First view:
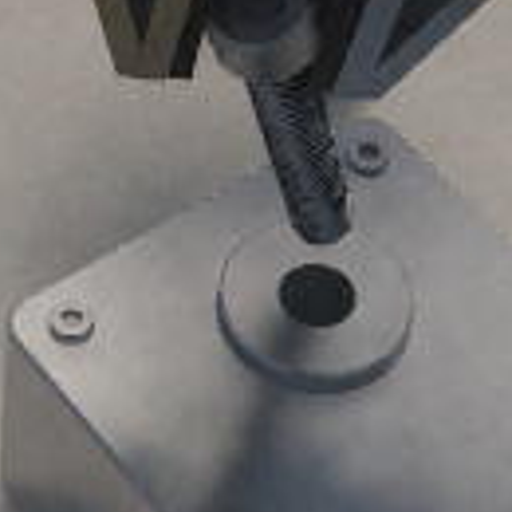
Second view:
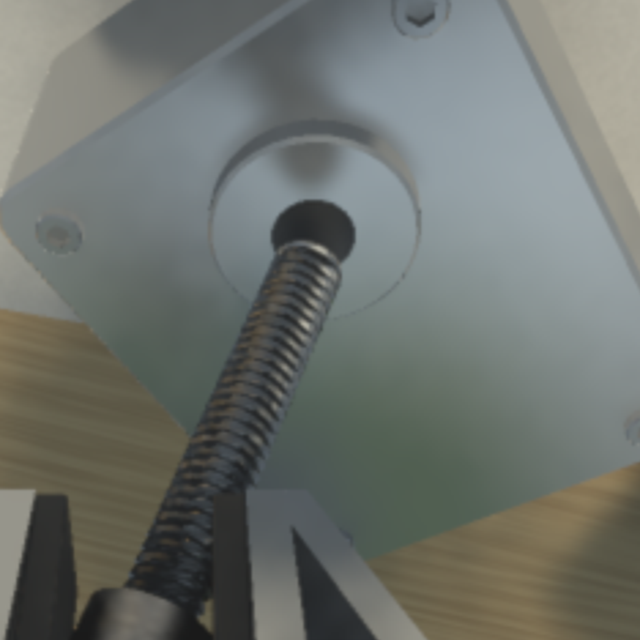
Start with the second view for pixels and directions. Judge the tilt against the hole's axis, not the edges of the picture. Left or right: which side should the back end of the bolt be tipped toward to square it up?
Right
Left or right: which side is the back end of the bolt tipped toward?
Left
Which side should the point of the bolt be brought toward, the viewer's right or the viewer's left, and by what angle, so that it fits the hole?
The viewer's left, 15.7°
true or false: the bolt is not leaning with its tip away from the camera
true
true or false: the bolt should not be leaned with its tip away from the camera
false
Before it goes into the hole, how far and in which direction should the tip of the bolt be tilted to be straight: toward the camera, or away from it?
10.6° away from the camera
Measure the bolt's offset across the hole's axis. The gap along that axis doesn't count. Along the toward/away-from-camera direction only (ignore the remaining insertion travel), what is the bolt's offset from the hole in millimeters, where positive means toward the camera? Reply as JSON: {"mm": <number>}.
{"mm": 2.7}
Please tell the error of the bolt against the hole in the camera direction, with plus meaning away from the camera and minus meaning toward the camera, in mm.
-2.7 mm
